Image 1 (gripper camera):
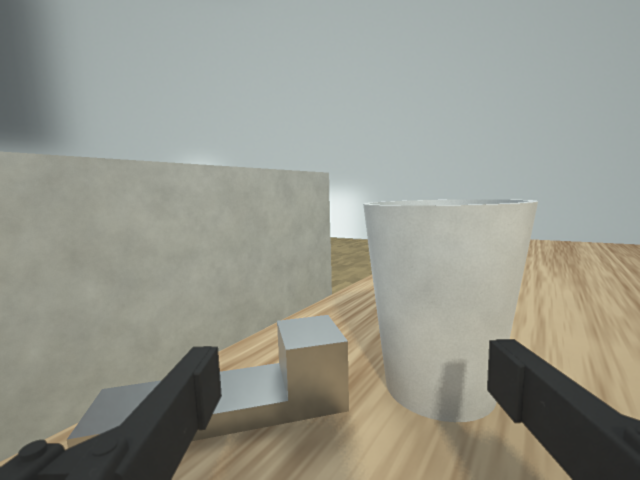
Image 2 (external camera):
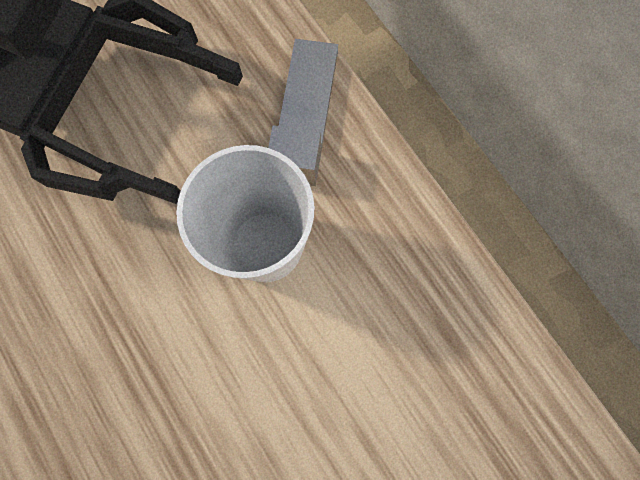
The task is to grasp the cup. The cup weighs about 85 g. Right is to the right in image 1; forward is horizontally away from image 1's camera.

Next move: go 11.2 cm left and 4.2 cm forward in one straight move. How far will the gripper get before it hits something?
All the way
